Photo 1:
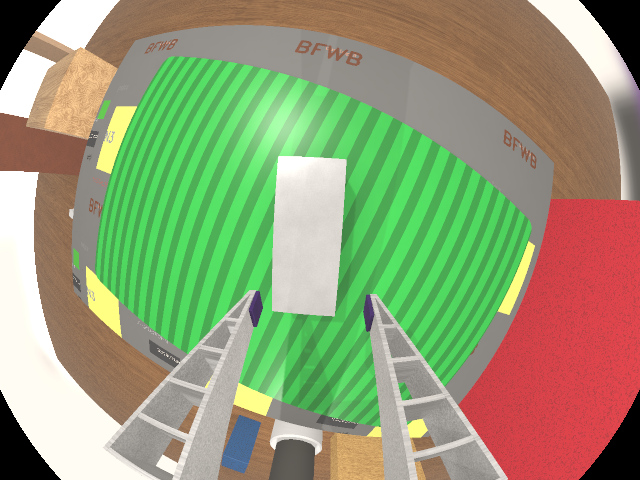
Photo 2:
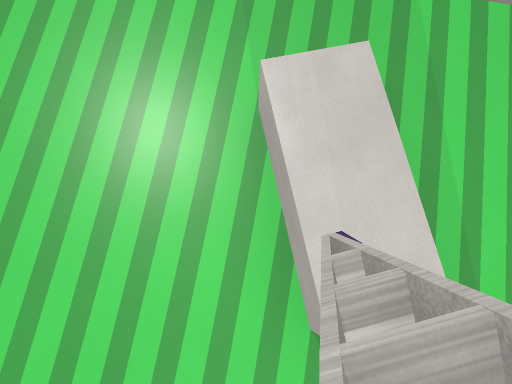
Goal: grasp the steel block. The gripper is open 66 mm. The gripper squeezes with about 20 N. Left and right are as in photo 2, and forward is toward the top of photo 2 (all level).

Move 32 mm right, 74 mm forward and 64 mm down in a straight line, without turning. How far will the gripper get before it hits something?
About 73 mm
